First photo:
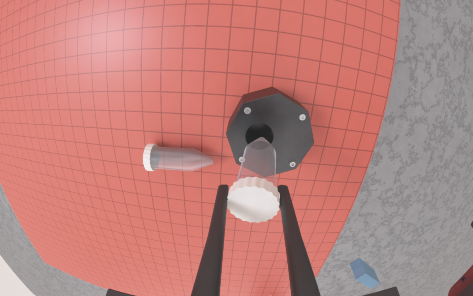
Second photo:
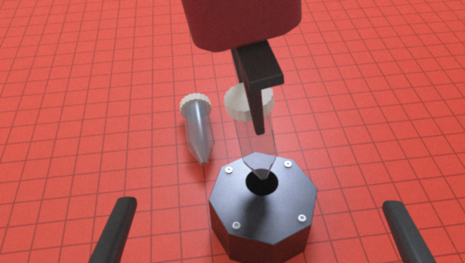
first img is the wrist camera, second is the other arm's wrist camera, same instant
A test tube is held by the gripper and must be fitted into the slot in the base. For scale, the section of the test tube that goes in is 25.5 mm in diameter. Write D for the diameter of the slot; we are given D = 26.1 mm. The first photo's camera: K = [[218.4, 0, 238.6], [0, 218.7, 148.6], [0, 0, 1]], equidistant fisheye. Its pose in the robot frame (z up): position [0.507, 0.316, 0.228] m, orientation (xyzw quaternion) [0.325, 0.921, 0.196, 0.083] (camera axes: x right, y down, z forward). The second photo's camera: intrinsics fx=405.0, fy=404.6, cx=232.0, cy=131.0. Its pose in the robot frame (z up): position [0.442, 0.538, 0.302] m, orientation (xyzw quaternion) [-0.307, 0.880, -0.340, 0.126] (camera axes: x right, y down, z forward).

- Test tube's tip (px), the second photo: x=263, y=176
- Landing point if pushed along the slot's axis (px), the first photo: x=261, y=136
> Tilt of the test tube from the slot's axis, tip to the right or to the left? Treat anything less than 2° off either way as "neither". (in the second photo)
Right
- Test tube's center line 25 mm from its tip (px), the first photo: x=259, y=156
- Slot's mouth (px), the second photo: x=261, y=181
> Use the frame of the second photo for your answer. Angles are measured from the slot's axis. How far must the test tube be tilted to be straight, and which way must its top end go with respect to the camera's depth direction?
5 degrees, top end toward the camera
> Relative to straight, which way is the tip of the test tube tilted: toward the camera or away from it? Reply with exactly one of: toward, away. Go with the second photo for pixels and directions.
toward
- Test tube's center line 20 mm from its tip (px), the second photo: x=259, y=158
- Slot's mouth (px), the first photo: x=259, y=136
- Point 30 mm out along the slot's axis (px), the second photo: x=263, y=157
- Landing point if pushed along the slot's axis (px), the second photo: x=262, y=183
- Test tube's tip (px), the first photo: x=261, y=140
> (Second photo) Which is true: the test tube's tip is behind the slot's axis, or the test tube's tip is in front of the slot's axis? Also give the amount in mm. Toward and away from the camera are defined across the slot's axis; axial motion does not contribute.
In front, 1 mm
